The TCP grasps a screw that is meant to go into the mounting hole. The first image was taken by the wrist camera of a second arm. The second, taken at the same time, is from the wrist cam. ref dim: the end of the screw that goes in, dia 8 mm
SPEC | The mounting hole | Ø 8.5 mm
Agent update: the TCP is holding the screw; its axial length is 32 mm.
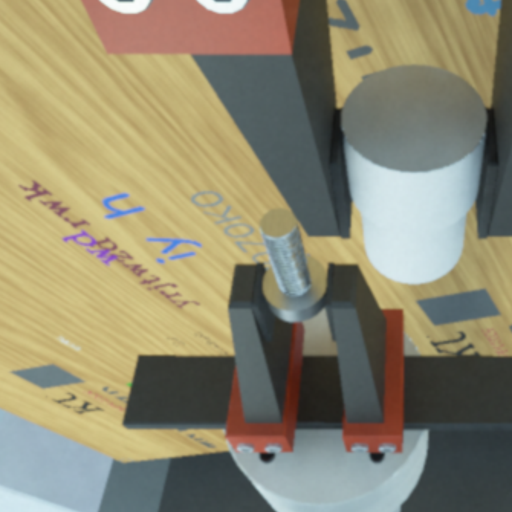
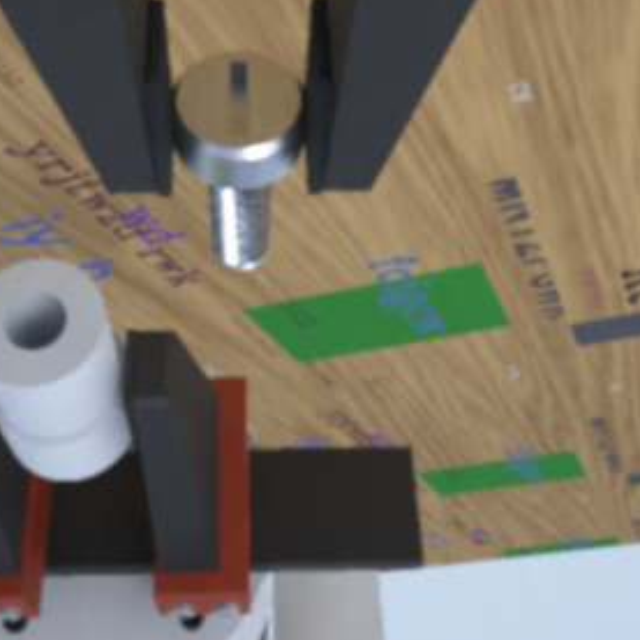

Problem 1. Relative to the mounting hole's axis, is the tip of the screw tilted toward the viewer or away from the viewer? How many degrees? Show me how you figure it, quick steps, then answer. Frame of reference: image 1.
Tip at [277, 222]
30 mm back along its center line: [297, 290]
If it were straight, that would be at [298, 292]
The difference has a component of 1.4 px away from the viewer
At about 3.65 px/mm, that's 1.4 / 3.65 = 0.4 mm
Its back end leans asin(0.4 / 30) = 1° that way, so its tip points toward the viewer
Final answer: toward, 1°
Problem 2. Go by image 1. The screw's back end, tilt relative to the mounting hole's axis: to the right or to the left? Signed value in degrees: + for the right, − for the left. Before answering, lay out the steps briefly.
Tip at [277, 222]
30 mm back along its center line: [297, 290]
If it were straight, that would be at [298, 292]
The difference has a component of 0.5 px to the left
At about 4.21 px/mm, that's 0.5 / 4.21 = 0.1 mm
Its back end leans asin(0.1 / 30) = 0° that way
Final answer: 0
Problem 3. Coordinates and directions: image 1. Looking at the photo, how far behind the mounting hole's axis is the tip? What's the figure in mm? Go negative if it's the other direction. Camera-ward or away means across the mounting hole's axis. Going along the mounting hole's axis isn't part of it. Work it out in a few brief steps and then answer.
Image 1: tip at [277, 222], mounting hole at [414, 240]
Image 2: tip at [240, 244], mounting hole at [35, 320]
Let g be the gap along the axis, d the offset away from image 1's camera, and s the offset to the right in image 1
s ≈ -25.8 mm
In image 1 it looks -3.6 mm out along the axis: 0.53 g - 0.83 d - 0.16 s = -3.6
In image 2 it looks -1.6 mm out along the axis: 0.46 g + 0.72 d + 0.52 s = -1.6
Solving: g = 5.6 mm, d = 12.9 mm
Final answer: 12.9
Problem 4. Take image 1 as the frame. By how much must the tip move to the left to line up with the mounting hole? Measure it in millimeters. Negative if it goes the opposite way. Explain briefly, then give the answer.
Tip at [277, 222], mounting hole at [414, 240]
Gap along the axis ≈ 5.7 mm
Pushed straight in, it lands at [273, 206]
Its miss has a component of 134.0 px to the left
Scale that way ≈ 5.19 px/mm
Offset = 134.0 / 5.19 = 25.8 mm
Final answer: -25.8
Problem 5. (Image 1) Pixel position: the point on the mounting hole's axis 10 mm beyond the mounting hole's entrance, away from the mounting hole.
[414, 266]
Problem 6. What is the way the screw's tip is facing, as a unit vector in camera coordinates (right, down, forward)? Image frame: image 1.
[0.01, -0.55, -0.83]
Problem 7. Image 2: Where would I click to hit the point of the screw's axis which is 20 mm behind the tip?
[239, 160]
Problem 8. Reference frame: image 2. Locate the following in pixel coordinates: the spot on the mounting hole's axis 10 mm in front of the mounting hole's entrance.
[21, 286]
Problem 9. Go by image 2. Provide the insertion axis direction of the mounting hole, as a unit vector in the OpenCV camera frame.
[0.01, 0.58, 0.81]
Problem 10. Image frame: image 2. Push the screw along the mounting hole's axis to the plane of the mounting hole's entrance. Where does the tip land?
[240, 265]
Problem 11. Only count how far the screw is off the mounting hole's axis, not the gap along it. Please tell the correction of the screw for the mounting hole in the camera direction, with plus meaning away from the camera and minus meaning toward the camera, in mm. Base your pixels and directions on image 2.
-1.5 mm
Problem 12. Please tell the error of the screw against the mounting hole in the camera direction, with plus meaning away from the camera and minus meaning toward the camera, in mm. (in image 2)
+1.5 mm
